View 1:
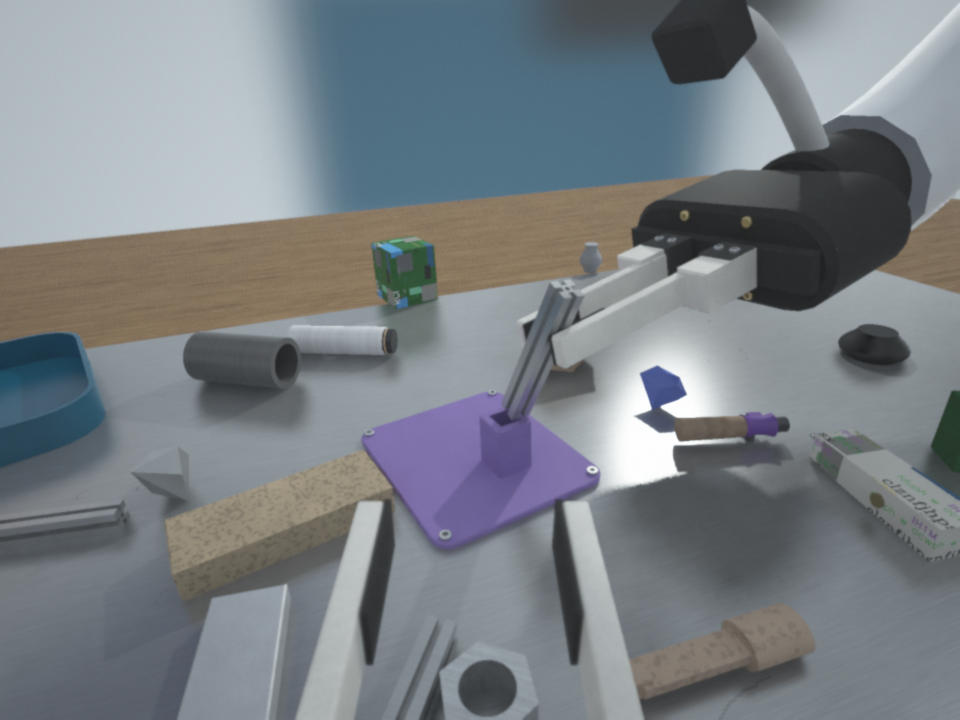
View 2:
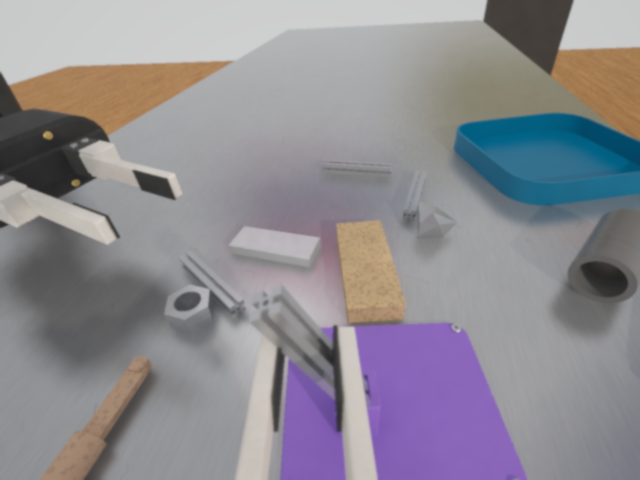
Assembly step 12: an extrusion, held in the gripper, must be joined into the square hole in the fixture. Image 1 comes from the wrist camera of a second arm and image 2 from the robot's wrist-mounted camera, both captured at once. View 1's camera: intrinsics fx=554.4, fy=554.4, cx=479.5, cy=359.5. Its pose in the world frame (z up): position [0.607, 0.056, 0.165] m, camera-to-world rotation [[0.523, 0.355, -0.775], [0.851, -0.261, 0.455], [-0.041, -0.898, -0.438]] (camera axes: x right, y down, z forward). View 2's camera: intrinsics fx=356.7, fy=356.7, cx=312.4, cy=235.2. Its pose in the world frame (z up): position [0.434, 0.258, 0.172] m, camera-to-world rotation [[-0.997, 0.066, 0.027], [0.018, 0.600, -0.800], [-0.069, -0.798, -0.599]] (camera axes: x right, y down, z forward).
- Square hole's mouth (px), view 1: (505, 417)
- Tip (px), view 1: (515, 409)
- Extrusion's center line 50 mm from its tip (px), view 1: (549, 328)
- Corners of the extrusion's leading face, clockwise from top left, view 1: (500, 403), (518, 399), (529, 415), (511, 420)
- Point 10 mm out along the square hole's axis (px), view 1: (504, 398)
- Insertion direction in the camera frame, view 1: [0.04, 0.90, 0.44]
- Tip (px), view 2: (357, 396)
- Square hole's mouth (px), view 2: (355, 386)
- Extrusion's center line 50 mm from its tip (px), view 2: (299, 337)
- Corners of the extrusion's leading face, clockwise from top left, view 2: (344, 386), (367, 381), (370, 406), (346, 411)
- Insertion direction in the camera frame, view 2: [0.07, 0.80, 0.60]
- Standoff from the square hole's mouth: 3 mm
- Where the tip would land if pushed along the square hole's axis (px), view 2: (357, 399)
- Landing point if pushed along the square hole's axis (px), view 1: (515, 414)
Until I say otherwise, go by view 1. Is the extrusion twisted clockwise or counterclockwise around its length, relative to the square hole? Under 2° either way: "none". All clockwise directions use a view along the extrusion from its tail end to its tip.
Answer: none
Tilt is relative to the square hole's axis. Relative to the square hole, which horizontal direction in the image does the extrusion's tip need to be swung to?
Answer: Right
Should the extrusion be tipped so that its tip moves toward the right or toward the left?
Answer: Its tip should move toward the right.
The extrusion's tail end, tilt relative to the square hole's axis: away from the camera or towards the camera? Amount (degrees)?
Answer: Towards, 17°
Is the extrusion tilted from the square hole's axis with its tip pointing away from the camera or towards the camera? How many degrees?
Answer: Away, 17°
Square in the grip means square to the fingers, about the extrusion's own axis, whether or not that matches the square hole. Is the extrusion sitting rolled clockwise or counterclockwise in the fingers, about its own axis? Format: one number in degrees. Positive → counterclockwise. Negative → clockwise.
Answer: 1
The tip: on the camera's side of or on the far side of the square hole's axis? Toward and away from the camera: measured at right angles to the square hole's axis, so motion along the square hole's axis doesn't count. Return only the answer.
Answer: Far side
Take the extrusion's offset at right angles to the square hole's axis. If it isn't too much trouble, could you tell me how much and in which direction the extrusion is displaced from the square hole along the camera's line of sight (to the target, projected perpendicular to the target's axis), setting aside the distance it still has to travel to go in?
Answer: 3 mm away from the camera
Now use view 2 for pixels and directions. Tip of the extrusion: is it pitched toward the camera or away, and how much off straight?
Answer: Away, 8°
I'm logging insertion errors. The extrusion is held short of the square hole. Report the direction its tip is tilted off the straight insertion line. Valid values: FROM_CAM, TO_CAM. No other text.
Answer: FROM_CAM
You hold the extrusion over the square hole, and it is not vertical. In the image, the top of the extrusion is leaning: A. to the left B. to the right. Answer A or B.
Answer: A
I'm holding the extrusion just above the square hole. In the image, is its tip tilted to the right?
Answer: Yes
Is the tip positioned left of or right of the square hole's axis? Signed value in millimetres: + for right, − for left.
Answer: 1
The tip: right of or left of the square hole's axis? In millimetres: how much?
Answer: Right, 1 mm
